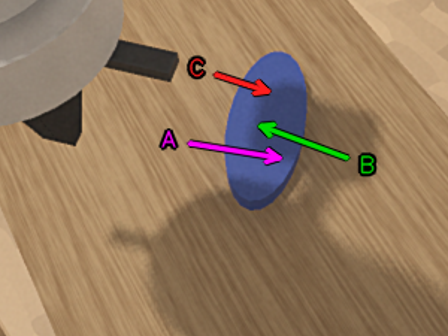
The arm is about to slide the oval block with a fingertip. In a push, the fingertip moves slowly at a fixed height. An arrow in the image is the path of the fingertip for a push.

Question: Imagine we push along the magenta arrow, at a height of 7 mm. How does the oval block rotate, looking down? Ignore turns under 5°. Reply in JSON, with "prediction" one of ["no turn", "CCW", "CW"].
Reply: {"prediction": "CCW"}
